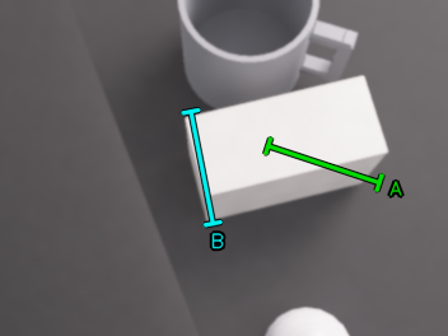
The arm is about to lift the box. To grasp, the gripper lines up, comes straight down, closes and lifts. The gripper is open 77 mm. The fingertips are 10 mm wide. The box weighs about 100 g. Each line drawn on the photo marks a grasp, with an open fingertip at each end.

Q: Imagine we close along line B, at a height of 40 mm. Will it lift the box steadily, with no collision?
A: Yes
